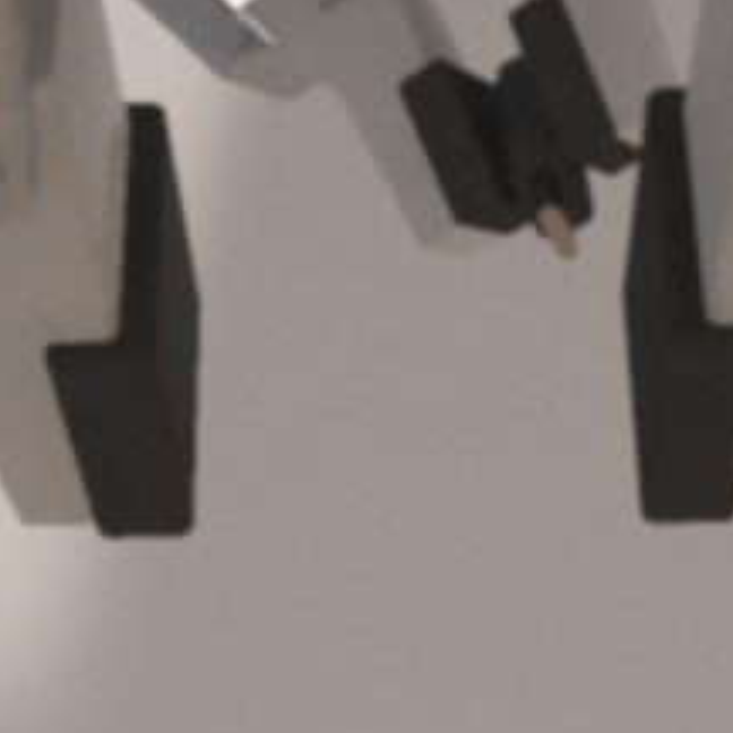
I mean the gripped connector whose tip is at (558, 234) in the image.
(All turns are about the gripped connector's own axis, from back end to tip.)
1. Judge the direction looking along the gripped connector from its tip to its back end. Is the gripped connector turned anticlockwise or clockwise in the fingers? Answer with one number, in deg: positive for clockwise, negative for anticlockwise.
+6
